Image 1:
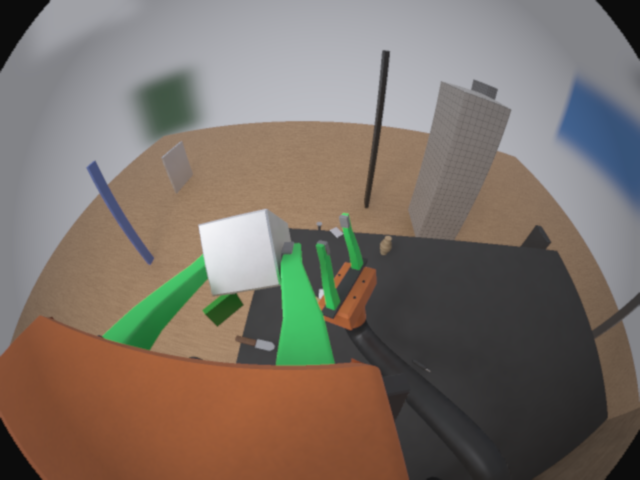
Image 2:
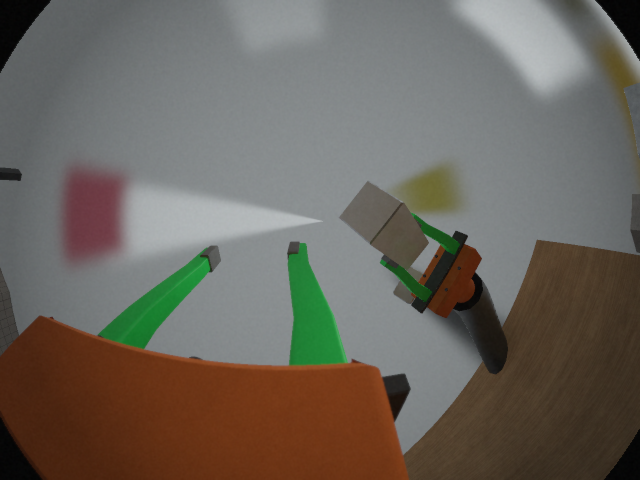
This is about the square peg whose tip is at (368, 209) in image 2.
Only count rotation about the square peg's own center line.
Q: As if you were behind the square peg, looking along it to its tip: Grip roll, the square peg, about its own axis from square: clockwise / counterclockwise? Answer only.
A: Counterclockwise
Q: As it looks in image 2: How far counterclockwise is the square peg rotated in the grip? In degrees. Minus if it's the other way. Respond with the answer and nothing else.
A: -8.2
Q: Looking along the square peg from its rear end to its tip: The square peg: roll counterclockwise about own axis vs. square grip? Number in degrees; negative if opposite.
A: 8.2
